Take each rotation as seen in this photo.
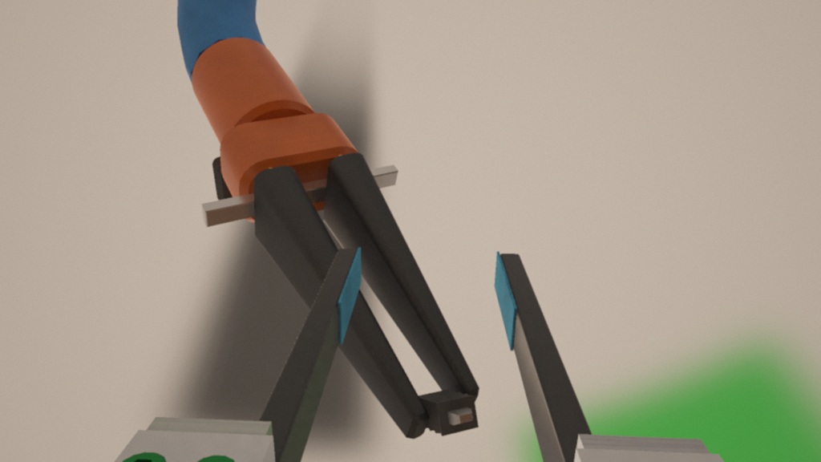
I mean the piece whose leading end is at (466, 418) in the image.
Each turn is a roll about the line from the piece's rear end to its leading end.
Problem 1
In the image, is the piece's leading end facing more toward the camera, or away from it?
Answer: toward
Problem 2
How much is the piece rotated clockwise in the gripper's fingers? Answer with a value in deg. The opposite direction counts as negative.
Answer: 10
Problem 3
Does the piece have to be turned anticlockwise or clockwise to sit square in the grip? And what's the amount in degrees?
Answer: anticlockwise, 10 degrees
